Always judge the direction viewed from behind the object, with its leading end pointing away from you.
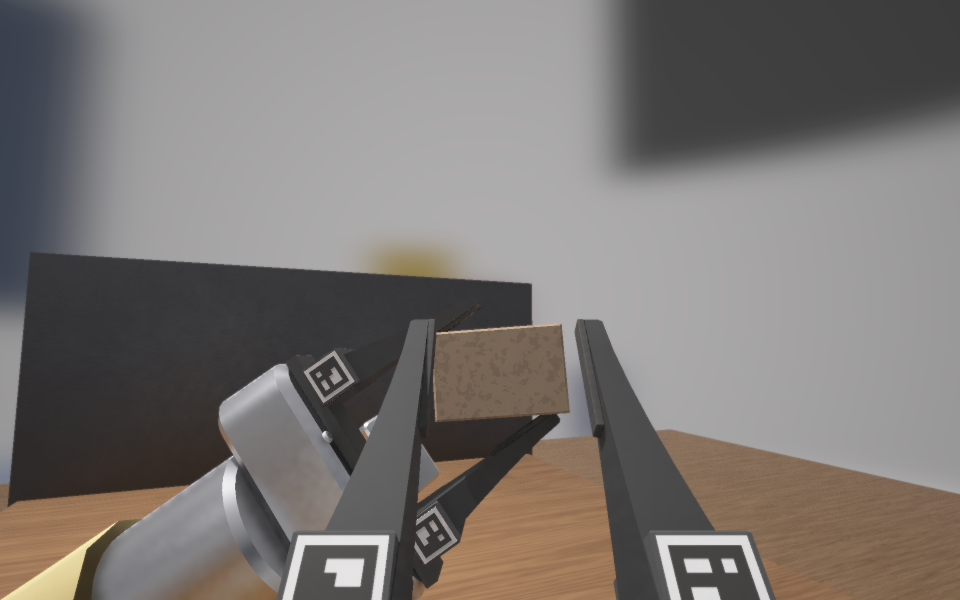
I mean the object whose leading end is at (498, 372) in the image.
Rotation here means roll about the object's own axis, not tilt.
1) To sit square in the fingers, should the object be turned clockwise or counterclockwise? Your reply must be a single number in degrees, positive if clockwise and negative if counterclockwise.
31
